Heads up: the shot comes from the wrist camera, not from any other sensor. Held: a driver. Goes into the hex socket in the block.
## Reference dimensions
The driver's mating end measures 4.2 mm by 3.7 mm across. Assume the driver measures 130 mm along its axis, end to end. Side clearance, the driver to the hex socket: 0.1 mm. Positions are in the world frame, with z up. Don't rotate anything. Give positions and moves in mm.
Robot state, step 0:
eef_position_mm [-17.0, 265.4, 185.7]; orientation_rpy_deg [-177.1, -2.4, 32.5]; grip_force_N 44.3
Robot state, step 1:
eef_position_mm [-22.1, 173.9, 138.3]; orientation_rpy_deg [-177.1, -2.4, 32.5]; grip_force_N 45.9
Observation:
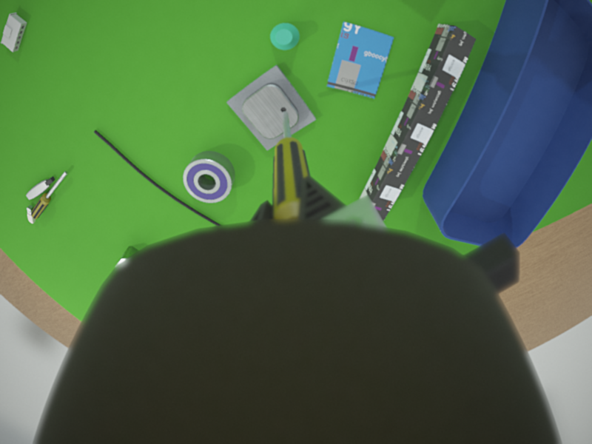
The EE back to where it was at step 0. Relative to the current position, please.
[5.1, 91.5, 47.4]
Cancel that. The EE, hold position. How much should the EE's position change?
[0.0, 0.0, 0.0]
